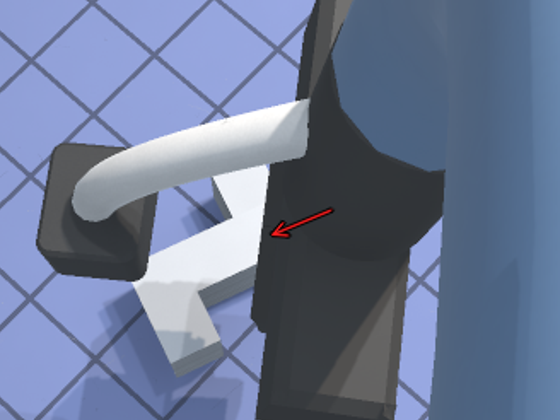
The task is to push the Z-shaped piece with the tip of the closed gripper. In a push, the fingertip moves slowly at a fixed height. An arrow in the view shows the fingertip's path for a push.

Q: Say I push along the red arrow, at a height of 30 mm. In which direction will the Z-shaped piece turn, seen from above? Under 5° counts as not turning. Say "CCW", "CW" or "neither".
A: neither
